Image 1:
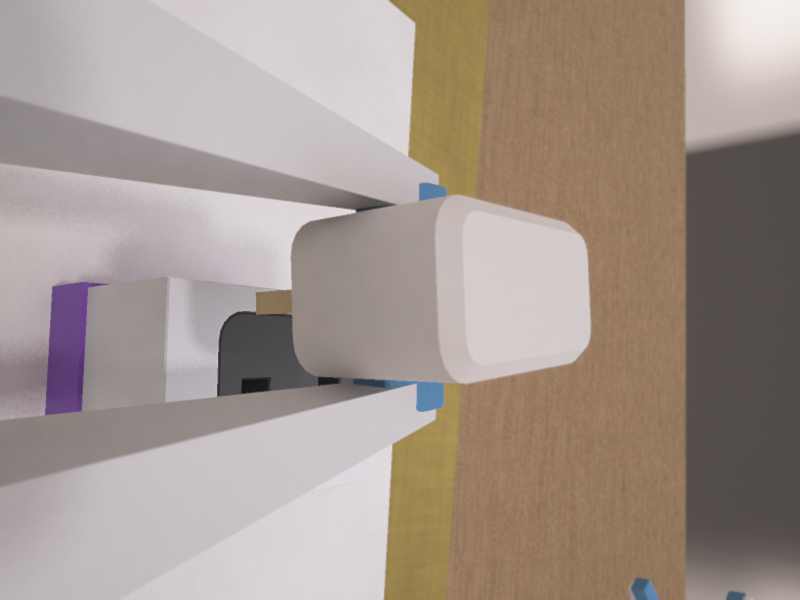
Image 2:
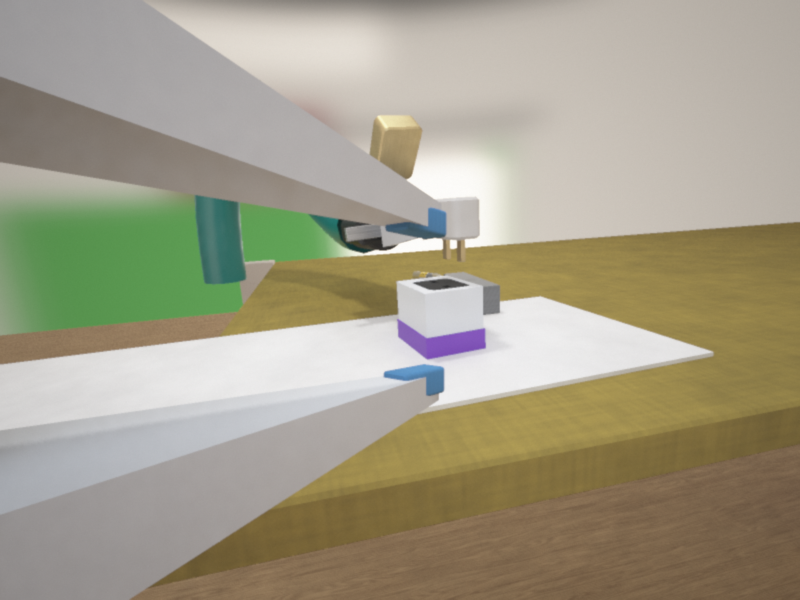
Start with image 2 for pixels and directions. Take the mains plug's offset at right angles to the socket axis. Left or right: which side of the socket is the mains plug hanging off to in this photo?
right
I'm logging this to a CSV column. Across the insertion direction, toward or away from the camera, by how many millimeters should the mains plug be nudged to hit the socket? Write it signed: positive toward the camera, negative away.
17.1
